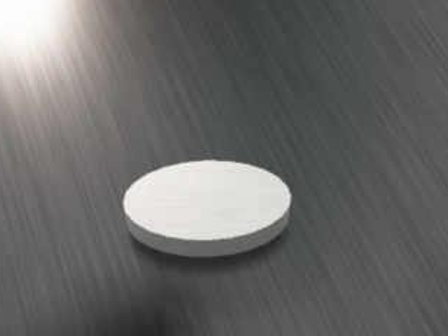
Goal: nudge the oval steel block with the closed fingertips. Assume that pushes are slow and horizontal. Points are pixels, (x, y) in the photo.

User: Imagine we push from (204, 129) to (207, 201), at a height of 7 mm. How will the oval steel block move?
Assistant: It slides along with almost no turn.
